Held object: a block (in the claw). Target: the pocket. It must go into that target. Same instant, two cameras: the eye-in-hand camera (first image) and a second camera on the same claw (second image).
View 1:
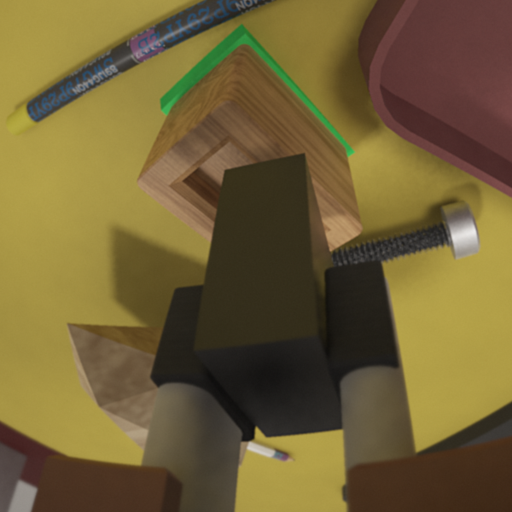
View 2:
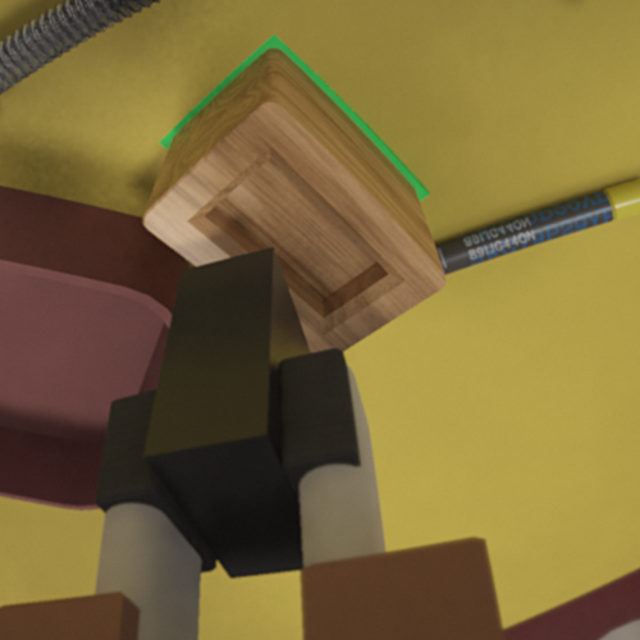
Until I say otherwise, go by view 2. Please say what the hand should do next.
Twist the block 27° counterclockwise, as seen from its rear end. Move the block 7 mm right and 8 mm closer to the camera. Then push it straight in.
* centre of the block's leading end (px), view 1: (284, 223)
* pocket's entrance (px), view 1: (252, 208)
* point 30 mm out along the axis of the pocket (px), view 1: (244, 312)
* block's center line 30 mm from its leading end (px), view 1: (285, 352)
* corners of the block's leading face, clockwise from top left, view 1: (224, 169), (304, 152), (334, 267), (268, 278)
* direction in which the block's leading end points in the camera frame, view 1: [-0.05, -0.60, 0.80]
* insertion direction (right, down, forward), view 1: [-0.04, -0.61, 0.79]
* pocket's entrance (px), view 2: (299, 250)
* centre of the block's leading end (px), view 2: (257, 330)
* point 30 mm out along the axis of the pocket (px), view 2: (302, 362)
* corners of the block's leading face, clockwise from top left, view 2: (181, 270), (273, 246), (321, 384), (243, 399)
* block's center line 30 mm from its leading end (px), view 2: (248, 470)
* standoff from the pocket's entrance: 13 mm
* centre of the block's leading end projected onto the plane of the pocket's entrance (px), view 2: (259, 285)
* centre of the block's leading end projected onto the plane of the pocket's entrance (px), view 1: (284, 183)
